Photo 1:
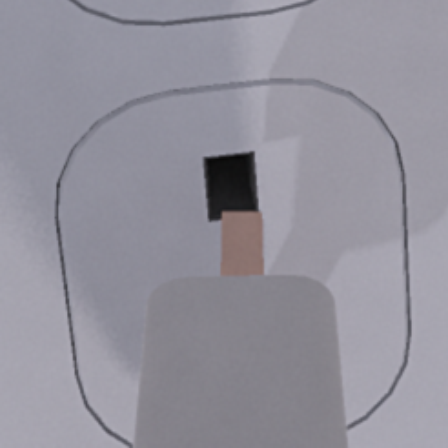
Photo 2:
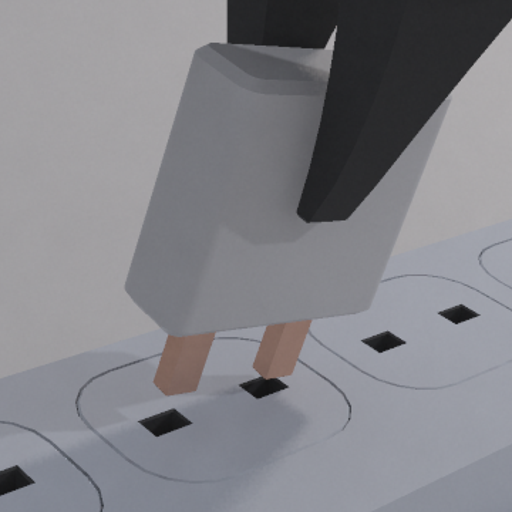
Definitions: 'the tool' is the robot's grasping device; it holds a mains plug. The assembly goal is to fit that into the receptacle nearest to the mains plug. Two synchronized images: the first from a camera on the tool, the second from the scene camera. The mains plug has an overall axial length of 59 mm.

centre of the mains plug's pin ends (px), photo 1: (245, 314)
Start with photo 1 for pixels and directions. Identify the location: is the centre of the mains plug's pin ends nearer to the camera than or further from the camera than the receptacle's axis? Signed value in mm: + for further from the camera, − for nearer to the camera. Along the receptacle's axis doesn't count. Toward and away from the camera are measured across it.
1.4
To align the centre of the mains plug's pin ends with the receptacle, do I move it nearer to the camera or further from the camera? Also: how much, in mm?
nearer, 1.4 mm
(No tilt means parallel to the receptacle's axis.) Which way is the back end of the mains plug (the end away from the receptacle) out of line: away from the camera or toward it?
Away from the camera
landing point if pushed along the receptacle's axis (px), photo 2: (221, 400)
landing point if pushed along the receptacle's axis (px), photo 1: (241, 288)
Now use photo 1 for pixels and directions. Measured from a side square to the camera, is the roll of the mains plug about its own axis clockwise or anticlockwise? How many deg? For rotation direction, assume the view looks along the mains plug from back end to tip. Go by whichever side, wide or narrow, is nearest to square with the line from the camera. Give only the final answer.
anticlockwise, 1 degree
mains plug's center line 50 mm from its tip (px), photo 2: (314, 120)
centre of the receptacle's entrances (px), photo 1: (238, 277)
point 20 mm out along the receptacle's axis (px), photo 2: (228, 303)
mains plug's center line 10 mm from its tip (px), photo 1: (245, 397)
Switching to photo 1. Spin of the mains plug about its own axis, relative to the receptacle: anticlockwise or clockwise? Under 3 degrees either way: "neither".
neither
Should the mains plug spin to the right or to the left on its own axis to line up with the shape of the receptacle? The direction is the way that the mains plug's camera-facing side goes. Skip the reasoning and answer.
left
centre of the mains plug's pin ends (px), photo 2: (224, 380)
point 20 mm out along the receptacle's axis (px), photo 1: (259, 418)
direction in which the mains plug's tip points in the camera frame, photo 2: [-0.31, 0.86, 0.41]
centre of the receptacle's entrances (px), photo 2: (216, 403)
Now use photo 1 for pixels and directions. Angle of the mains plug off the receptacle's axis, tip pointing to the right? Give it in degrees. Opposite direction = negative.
6
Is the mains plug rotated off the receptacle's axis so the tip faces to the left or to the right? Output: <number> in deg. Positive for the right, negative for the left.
6
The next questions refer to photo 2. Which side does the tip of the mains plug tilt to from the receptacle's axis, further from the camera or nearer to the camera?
nearer
